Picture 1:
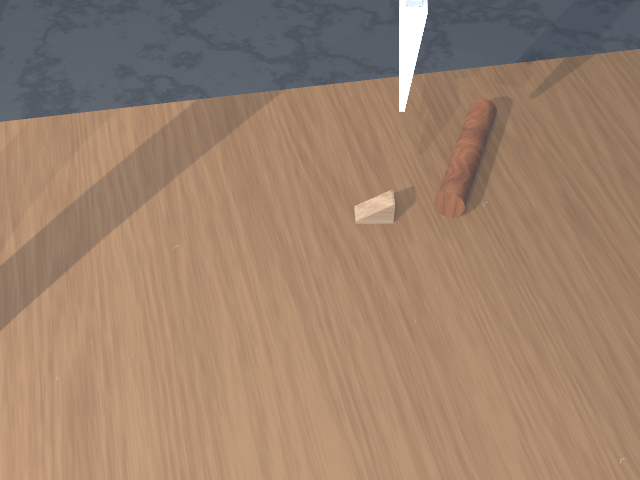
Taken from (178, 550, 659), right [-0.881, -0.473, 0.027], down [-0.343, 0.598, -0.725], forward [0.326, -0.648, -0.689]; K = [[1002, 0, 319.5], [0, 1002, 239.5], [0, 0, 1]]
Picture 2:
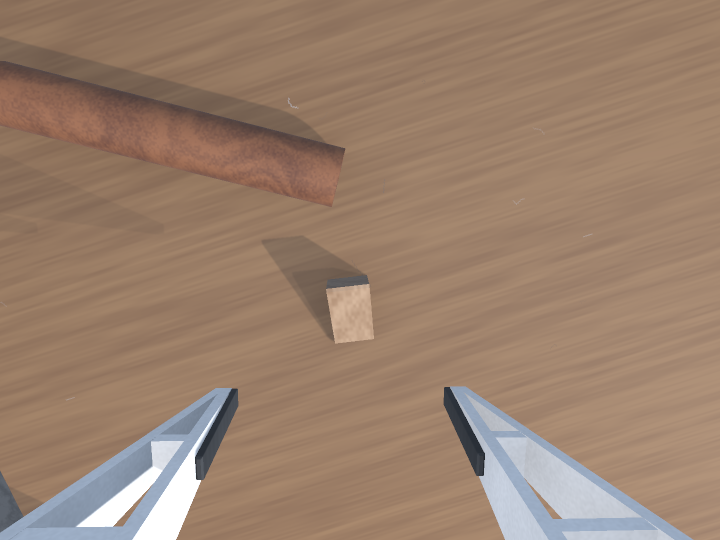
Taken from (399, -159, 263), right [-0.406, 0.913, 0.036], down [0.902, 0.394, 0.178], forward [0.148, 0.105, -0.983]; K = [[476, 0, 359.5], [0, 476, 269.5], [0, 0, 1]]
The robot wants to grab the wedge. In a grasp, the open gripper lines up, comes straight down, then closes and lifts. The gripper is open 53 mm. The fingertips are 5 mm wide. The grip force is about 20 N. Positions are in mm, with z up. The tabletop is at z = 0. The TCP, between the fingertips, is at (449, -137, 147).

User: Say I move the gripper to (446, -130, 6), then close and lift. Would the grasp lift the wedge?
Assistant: Yes

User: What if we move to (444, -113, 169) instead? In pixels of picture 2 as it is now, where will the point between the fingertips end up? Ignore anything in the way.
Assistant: (452, 459)

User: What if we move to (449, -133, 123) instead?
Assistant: (356, 367)

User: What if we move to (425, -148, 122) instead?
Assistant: (340, 277)

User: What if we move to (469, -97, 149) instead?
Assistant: (448, 521)
